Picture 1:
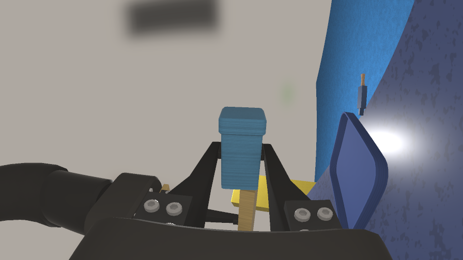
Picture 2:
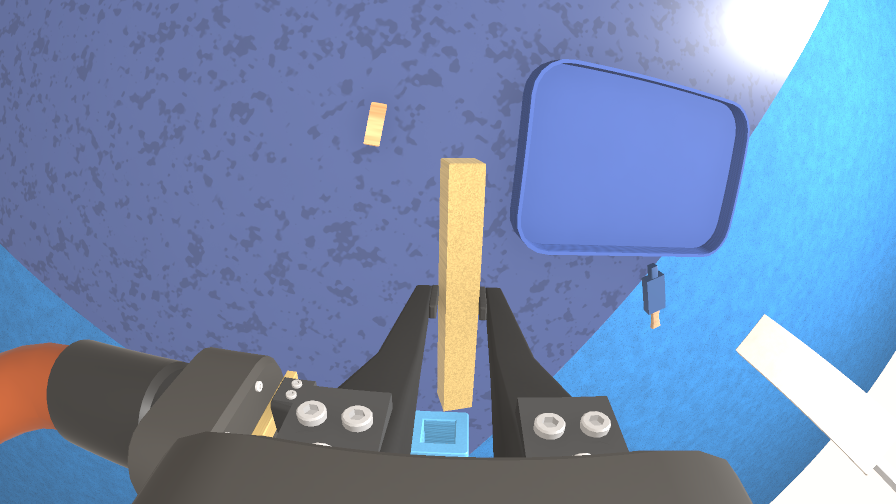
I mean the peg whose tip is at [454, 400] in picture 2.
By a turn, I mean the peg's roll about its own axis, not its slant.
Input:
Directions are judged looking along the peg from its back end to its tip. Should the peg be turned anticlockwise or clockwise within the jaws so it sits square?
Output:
Clockwise
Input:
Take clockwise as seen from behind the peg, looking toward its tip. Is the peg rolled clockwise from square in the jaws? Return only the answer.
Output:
No
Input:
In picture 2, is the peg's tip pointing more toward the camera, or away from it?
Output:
Away
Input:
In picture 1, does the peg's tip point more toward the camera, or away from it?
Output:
Toward
